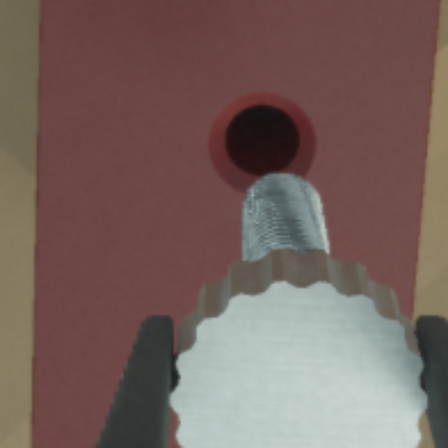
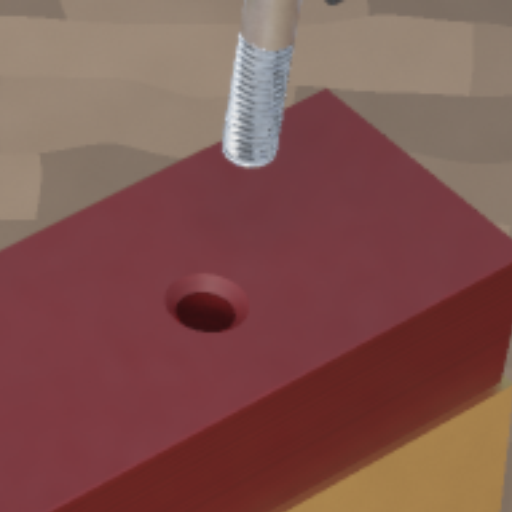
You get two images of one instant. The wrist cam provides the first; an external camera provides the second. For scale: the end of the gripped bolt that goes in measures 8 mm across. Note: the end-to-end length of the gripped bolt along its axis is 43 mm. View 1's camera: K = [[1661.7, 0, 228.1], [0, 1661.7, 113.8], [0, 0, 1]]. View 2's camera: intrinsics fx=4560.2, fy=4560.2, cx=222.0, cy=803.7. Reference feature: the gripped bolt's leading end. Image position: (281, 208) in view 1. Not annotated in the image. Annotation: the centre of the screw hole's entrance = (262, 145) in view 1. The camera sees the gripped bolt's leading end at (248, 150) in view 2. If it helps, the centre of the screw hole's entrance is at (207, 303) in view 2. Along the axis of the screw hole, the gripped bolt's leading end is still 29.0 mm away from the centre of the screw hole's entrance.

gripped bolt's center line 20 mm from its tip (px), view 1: (288, 283)
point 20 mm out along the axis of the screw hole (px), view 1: (266, 201)
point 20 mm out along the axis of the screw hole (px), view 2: (223, 200)
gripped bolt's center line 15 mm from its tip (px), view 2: (261, 68)
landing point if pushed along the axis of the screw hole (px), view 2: (224, 301)
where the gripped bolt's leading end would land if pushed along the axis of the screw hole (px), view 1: (273, 126)
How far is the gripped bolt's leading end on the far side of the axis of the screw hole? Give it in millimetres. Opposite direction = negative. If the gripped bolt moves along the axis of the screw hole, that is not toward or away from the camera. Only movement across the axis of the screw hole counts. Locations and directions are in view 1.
-2.2
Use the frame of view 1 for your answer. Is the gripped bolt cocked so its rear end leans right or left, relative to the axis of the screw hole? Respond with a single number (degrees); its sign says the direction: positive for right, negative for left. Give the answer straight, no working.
0
